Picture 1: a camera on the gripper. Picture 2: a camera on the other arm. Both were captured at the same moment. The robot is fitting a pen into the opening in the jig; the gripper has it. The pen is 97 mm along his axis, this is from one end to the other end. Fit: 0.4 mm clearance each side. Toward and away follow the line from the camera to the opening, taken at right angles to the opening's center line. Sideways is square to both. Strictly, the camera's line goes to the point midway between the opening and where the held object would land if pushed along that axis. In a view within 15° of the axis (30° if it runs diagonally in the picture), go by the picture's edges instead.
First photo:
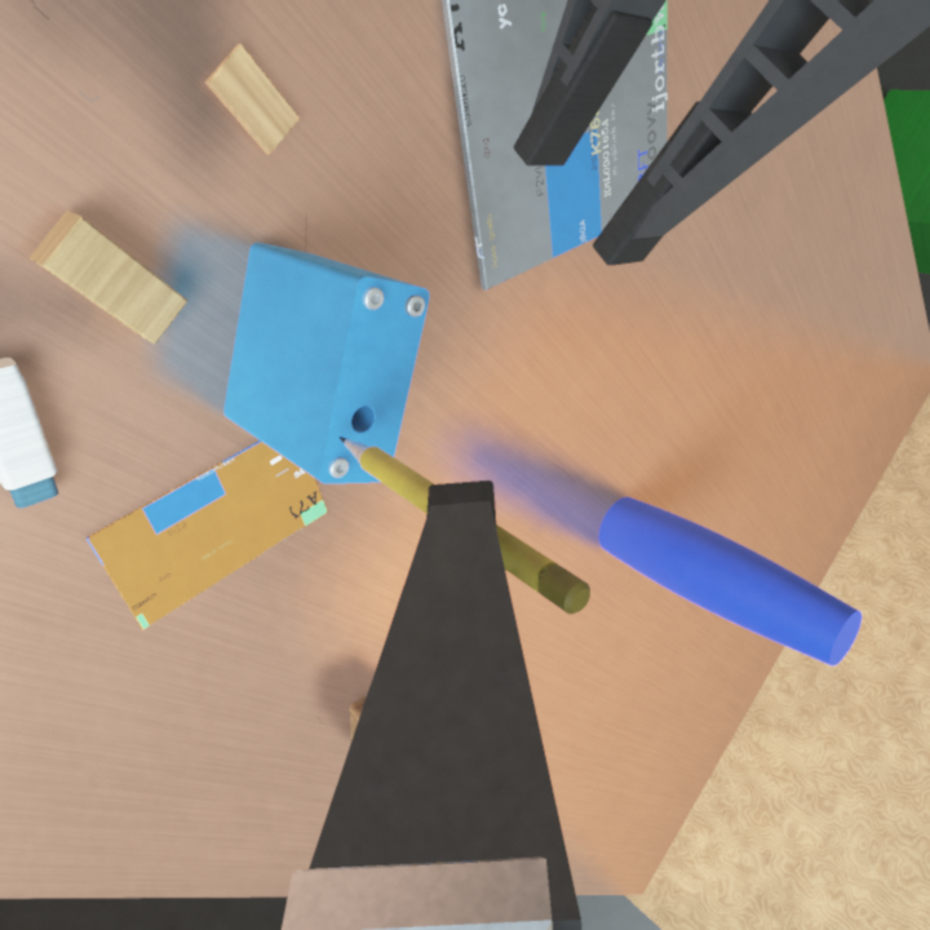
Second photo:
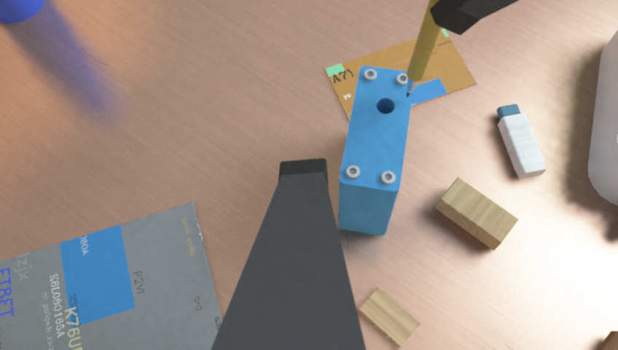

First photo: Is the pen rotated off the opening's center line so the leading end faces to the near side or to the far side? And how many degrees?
Far side, 3°
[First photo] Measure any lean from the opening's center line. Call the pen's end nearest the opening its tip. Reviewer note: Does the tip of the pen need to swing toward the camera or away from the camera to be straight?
The tip needs to swing 3° toward the camera.
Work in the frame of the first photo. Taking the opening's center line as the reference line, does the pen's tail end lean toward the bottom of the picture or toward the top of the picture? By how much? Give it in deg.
Down, 2°
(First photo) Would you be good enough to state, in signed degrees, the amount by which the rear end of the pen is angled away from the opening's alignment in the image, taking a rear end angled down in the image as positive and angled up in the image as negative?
+2°
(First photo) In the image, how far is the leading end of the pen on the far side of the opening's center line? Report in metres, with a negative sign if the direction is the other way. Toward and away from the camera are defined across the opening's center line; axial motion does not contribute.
-0.0065
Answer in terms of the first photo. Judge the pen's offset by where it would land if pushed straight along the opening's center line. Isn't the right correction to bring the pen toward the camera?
No
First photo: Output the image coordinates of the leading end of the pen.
[340, 437]
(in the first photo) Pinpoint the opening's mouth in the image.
[363, 419]
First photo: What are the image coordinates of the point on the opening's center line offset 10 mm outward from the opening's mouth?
[383, 430]
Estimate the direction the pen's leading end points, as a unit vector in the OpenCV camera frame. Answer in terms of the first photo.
[-0.61, -0.36, 0.71]
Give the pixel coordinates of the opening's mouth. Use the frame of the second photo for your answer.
[385, 105]
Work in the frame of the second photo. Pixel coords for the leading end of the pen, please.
[407, 96]
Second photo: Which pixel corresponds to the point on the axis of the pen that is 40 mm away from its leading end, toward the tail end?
[426, 40]
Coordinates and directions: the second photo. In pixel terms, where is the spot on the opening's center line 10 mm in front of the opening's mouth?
[387, 94]
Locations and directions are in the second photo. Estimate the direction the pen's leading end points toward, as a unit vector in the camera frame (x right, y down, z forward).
[-0.02, 0.40, 0.91]
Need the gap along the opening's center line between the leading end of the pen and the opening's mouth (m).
0.0027 m
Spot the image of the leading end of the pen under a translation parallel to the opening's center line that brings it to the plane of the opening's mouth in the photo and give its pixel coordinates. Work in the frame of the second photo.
[406, 99]
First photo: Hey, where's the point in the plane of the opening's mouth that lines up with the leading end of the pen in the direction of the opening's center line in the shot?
[334, 434]
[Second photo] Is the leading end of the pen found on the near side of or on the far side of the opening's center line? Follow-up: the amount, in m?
Far side, 0.0052 m
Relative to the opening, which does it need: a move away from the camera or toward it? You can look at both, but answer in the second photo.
toward
